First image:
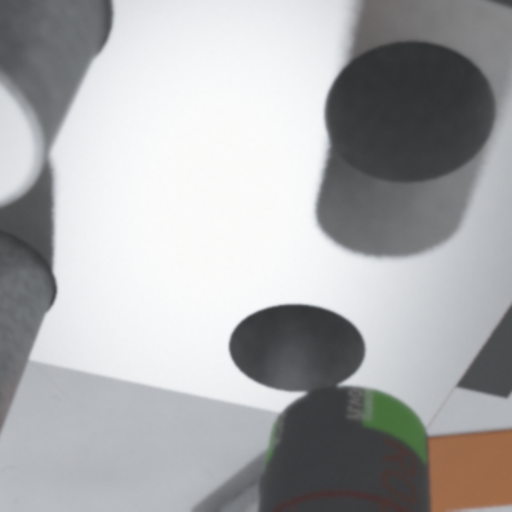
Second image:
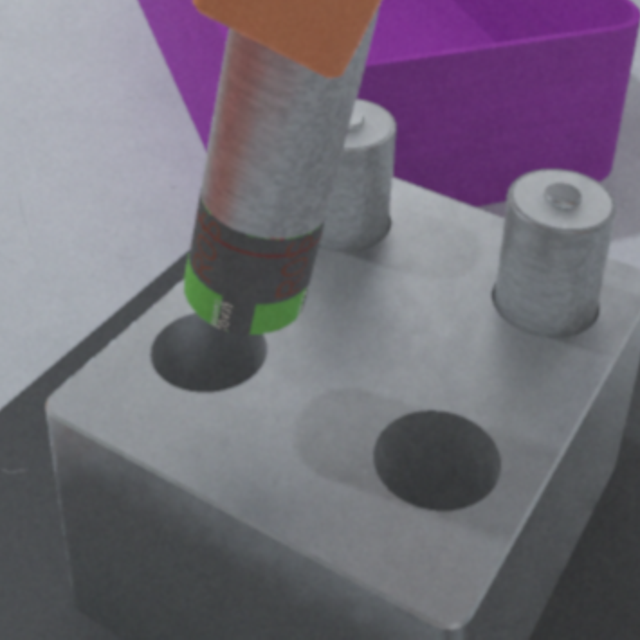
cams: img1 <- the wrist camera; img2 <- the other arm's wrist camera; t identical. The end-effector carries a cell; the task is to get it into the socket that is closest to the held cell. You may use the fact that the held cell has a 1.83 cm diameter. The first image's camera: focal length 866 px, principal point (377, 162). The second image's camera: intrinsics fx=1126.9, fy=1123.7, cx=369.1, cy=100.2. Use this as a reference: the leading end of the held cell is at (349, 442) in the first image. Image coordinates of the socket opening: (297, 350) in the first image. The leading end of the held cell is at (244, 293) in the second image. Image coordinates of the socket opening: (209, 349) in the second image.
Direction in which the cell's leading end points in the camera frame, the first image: [0.02, -0.48, 0.88]
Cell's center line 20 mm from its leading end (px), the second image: (267, 186)
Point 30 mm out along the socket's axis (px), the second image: (204, 204)
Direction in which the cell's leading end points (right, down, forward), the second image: [-0.22, 0.84, 0.50]
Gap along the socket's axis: 20.4 mm
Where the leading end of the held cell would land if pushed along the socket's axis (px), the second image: (245, 391)
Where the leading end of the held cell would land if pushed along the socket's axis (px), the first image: (351, 309)

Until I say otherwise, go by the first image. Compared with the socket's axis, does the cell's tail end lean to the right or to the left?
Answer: Left

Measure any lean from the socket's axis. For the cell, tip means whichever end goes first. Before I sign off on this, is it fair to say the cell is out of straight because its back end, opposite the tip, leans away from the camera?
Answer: No

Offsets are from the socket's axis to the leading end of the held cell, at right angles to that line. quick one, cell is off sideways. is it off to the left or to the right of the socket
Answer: to the right

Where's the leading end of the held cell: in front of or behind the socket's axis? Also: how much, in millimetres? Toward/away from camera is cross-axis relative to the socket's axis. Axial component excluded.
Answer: In front, 8.8 mm

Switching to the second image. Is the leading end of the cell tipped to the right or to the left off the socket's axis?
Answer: Left

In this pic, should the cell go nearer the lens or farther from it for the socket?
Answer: Farther

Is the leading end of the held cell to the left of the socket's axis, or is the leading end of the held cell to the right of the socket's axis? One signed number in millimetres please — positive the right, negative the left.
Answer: 5.7

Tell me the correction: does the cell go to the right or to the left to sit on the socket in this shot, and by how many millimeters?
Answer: To the left, 5.7 millimeters
